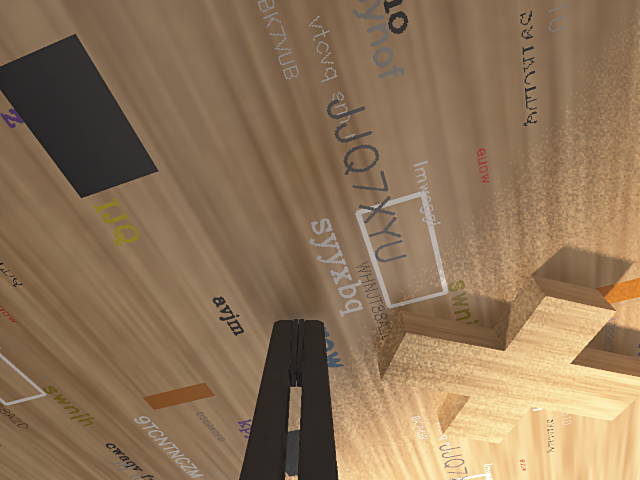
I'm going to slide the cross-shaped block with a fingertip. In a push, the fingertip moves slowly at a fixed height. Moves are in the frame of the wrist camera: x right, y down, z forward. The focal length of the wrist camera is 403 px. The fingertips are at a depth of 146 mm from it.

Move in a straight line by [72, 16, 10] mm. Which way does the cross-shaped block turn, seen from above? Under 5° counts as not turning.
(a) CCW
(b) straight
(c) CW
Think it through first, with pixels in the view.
The push goes from [299, 326] to [485, 360].
In the view, it goes mostly right.
The center of mass is at [512, 368].
The push's line passes through the center of mass.
Pushing right, through the center of mass, slides it with almost no turn.
Answer: b
